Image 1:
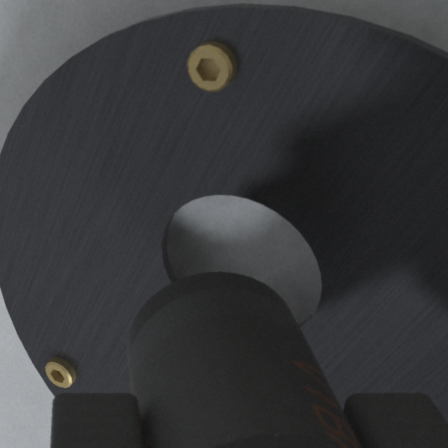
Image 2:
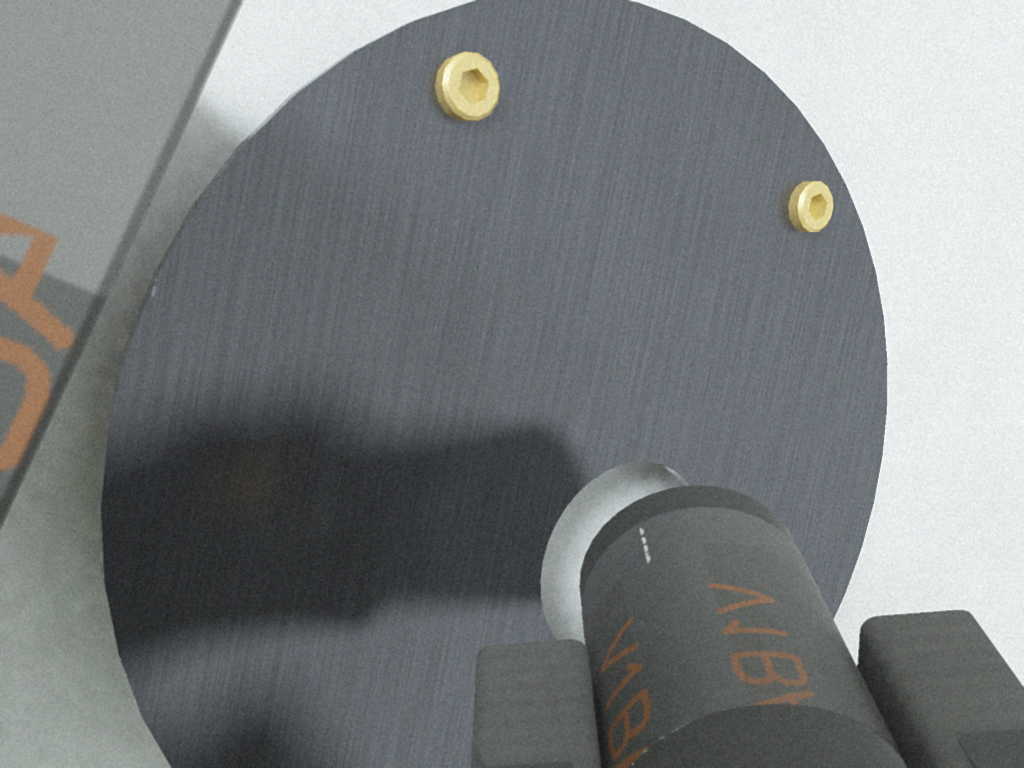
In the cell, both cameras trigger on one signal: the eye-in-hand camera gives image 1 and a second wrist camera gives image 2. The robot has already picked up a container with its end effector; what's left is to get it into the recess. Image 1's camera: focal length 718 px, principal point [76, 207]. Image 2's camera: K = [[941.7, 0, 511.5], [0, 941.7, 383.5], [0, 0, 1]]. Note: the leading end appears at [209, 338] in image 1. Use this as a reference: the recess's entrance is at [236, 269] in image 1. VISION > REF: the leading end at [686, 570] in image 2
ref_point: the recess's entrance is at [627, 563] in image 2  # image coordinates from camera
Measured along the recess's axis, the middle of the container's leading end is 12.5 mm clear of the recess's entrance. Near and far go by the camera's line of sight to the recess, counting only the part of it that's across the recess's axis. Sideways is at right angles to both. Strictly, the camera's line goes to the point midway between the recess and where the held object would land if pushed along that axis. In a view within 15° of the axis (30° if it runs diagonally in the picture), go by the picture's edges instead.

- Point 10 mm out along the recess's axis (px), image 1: [210, 305]
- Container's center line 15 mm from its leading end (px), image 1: [229, 405]
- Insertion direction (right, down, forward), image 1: [0.54, -0.46, 0.71]
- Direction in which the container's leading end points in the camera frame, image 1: [0.00, -0.40, 0.92]
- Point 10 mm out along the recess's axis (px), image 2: [682, 591]
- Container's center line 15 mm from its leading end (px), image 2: [712, 660]
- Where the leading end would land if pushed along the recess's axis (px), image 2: [617, 537]
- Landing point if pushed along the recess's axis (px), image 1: [241, 291]
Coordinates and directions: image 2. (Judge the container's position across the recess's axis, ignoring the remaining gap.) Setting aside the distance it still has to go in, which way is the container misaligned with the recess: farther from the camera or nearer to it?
Nearer
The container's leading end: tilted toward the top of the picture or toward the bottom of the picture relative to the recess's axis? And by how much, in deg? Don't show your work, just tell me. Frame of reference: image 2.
Up, 27 degrees
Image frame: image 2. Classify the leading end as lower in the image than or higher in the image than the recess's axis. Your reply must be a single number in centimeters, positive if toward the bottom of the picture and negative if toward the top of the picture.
-0.23
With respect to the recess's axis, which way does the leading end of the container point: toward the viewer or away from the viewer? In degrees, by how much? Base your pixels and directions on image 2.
Away, 21 degrees
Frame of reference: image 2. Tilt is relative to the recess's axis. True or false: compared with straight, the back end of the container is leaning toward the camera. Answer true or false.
true
